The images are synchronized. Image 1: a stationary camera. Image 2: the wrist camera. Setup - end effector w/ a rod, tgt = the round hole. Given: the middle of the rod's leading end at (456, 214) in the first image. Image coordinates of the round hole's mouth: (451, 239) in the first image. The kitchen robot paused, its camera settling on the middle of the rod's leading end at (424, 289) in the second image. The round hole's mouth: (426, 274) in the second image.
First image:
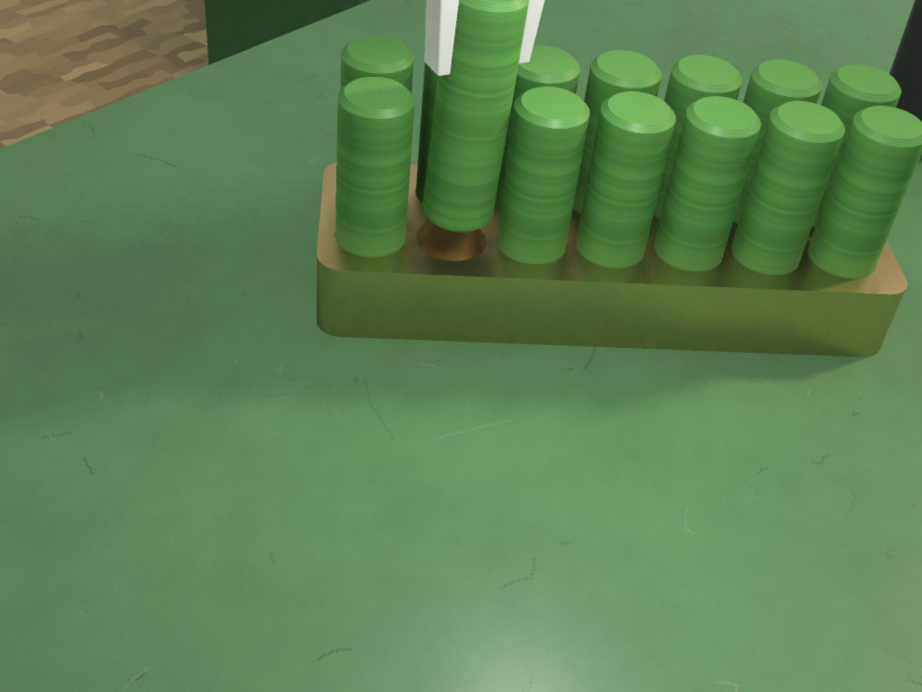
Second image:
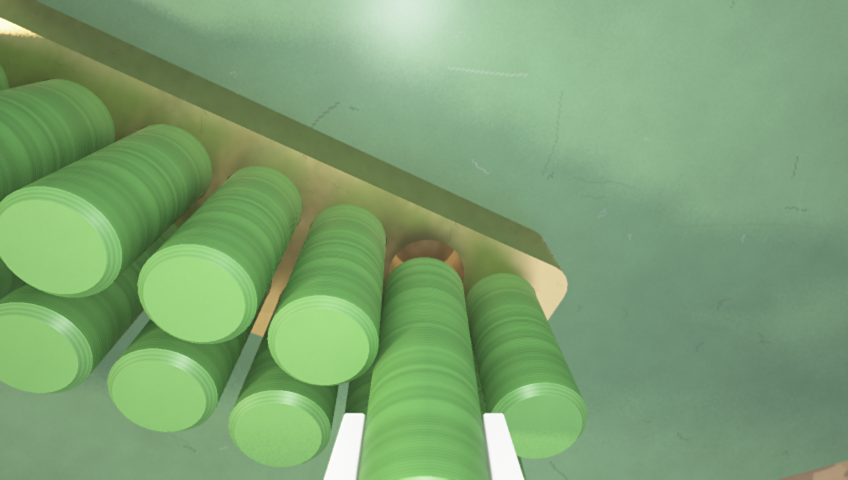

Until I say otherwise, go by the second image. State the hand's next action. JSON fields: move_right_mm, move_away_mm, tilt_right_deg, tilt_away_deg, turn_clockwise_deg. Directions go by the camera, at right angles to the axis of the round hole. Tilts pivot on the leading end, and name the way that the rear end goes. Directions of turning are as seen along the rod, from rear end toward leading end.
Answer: {"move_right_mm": 1.3, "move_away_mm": 0.1, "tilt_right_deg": 2, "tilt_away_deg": 1, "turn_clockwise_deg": 0}
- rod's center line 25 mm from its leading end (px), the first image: (465, 152)
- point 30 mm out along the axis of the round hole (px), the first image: (458, 166)
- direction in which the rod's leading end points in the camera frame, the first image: [-0.12, 0.75, 0.66]
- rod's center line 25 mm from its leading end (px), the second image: (424, 336)
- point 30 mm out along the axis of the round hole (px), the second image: (431, 325)
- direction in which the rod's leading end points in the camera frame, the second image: [0.00, -0.41, 0.91]
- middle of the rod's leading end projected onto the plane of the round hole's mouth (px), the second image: (422, 274)
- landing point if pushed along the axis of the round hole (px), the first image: (454, 238)
